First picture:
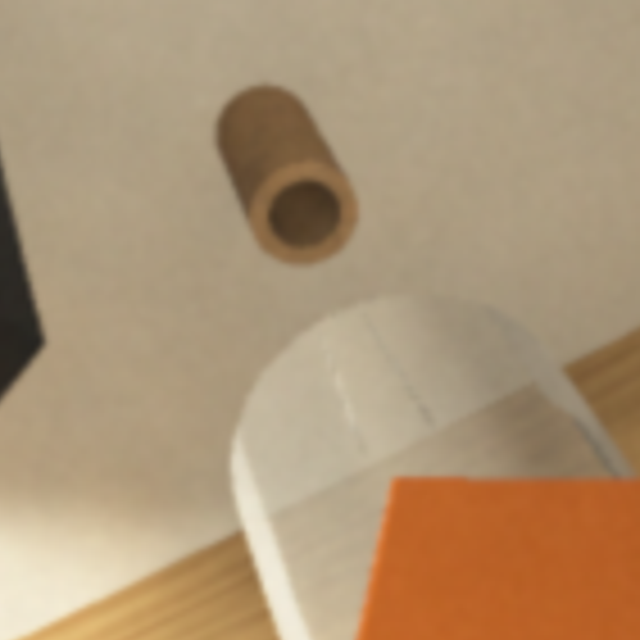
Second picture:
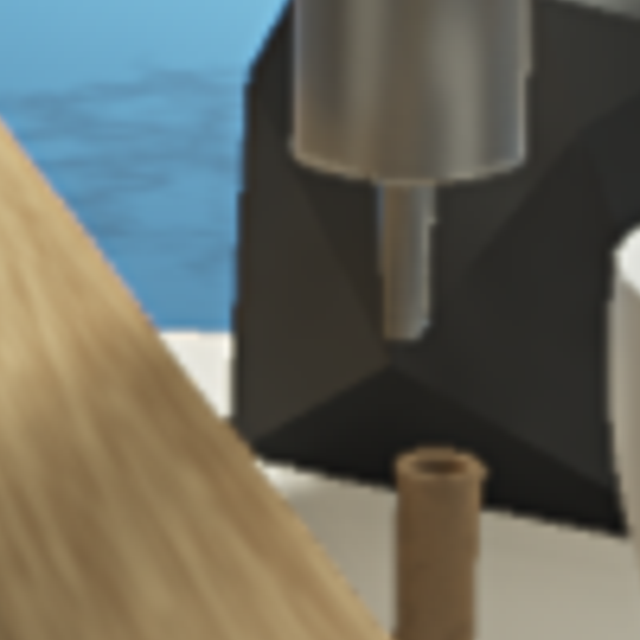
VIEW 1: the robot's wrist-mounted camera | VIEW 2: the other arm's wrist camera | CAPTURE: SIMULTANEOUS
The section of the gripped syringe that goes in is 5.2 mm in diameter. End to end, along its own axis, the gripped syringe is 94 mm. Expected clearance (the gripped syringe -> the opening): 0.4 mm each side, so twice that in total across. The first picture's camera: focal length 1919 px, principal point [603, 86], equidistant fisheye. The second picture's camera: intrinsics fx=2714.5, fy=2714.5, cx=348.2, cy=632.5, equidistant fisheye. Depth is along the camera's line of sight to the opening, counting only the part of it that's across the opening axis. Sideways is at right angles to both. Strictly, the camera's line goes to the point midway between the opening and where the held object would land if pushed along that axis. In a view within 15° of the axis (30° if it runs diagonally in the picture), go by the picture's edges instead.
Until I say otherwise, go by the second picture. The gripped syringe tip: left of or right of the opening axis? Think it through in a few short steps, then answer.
Tip at [403, 332], opening at [439, 465]
Gap along the axis ≈ 14.5 mm
Pushed straight in, it lands at [399, 464]
Its miss has a component of 39.2 px left
Scale that way ≈ 9.53 px/mm
Offset = 39.2 / 9.53 = 4.1 mm
Answer: Left

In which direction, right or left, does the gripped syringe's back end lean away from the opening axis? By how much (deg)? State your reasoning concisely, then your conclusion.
Tip at [403, 332]
30 mm back along its center line: [410, 47]
If it were straight, that would be at [410, 47]
The difference has a component of 0.0 px left
At about 10.02 px/mm, that's 0.0 / 10.02 = 0.0 mm
Its back end leans asin(0.0 / 30) = 0° that way
Answer: 0 degrees

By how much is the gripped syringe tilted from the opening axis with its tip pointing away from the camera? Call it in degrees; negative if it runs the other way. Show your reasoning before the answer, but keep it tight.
If it were straight, the gripped syringe would be seen about 73° from end-on
It's seen about 73° from end-on
Its back end leans 73 - 73 = 0°
Answer: 0

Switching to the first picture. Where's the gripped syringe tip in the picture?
[346, 334]

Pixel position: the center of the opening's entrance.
[304, 214]

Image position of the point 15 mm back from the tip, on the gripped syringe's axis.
[392, 425]

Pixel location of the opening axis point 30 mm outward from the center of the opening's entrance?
[386, 375]

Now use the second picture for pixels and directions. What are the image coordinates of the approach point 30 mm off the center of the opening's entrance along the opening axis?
[447, 188]

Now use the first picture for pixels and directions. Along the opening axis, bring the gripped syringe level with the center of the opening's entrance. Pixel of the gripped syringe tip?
[310, 260]
